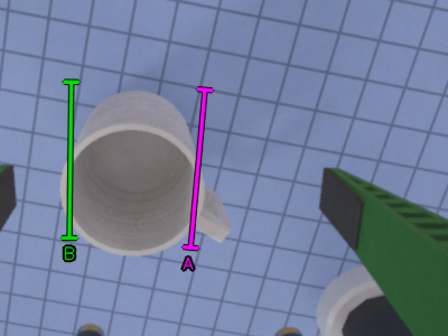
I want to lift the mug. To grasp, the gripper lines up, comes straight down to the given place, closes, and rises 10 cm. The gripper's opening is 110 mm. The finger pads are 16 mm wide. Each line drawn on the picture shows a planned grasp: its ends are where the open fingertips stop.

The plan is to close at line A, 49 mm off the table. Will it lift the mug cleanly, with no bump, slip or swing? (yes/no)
yes
